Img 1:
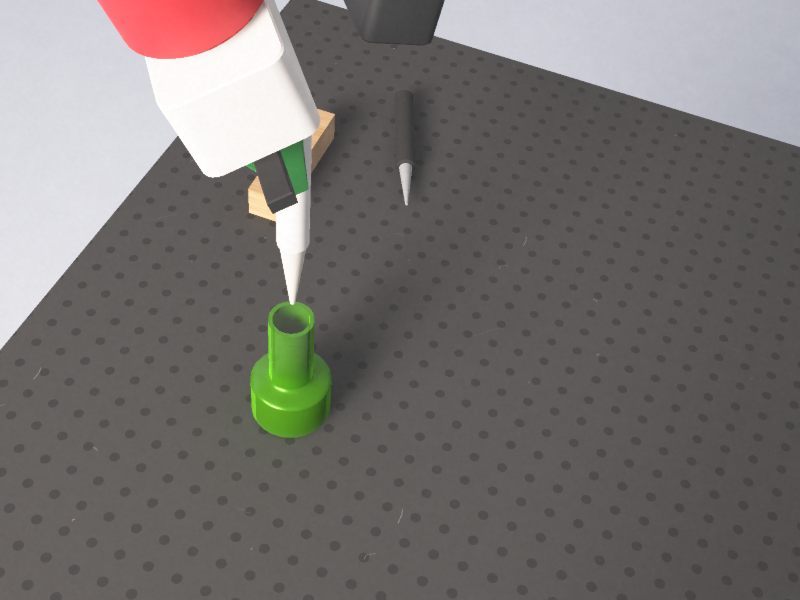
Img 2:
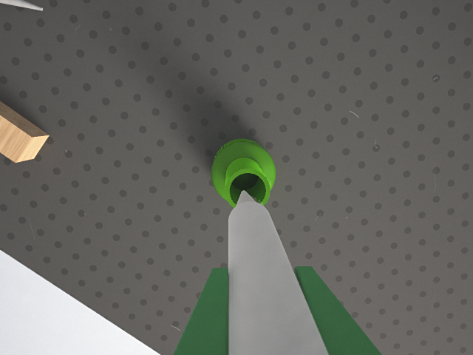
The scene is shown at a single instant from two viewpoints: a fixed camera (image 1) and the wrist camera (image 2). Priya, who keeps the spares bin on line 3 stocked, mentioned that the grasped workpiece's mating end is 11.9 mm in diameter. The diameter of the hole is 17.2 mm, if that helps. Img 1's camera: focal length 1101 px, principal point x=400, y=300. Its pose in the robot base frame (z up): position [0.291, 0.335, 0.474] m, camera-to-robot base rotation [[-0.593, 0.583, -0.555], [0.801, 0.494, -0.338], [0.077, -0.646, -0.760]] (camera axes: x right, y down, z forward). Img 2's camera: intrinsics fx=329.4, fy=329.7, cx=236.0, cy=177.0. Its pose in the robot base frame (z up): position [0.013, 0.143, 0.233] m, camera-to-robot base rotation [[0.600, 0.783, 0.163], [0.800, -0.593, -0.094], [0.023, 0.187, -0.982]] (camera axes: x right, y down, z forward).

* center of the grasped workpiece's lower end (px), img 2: x=243, y=193
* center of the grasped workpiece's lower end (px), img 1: x=292, y=302
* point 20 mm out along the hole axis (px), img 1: x=291, y=290
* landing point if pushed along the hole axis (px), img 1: x=292, y=314
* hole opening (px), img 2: x=247, y=191
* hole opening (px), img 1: x=291, y=319
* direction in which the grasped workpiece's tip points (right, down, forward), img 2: [-0.03, -0.19, 0.98]
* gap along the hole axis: 0.009 m
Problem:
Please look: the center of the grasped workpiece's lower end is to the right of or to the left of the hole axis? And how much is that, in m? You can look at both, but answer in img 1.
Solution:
0.001 m right
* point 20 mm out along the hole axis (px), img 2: x=250, y=202
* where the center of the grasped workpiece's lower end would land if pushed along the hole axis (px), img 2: x=242, y=188
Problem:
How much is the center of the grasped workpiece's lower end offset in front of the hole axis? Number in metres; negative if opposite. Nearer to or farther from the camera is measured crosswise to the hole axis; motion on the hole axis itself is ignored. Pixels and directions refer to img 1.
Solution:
-0.002
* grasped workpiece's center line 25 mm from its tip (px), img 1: x=292, y=265
